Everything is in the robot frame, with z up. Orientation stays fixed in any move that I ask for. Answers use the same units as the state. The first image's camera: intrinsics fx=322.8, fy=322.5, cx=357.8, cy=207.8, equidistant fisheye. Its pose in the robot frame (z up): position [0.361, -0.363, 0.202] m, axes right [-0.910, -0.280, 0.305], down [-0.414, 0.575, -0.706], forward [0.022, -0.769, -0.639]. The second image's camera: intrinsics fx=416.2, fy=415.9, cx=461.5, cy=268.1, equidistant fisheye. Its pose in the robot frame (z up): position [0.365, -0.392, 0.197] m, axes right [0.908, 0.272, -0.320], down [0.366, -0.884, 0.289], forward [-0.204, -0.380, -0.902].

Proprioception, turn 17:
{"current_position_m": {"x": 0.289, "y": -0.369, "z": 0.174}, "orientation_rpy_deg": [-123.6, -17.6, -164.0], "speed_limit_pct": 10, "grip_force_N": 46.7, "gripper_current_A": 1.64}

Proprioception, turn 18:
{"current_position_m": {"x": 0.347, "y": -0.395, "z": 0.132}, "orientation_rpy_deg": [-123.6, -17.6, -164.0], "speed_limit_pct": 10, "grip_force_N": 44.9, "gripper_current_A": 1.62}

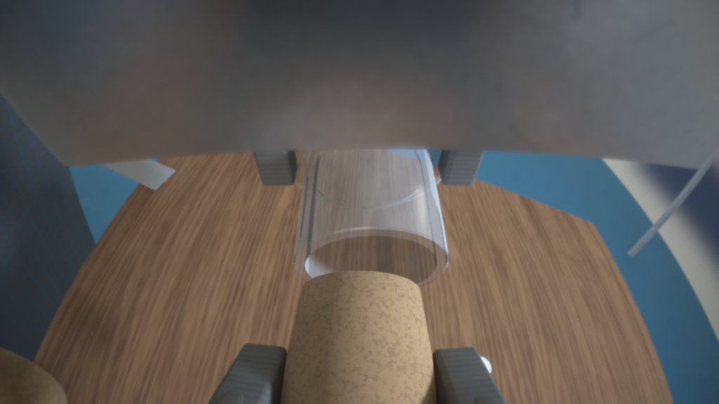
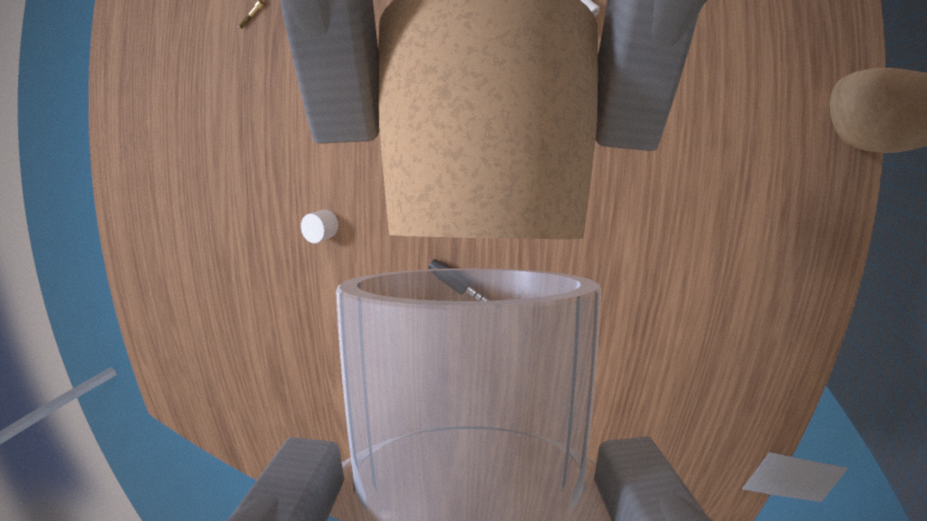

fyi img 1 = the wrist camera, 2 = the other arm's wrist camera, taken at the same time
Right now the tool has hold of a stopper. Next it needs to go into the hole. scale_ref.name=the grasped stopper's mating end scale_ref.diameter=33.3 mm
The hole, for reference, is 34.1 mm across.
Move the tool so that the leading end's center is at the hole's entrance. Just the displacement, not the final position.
{"x": 0.000, "y": -0.007, "z": 0.002}
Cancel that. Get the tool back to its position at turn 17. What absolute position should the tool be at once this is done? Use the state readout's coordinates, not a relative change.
{"x": 0.289, "y": -0.369, "z": 0.174}
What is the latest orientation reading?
[-123.6, -17.6, -164.0]
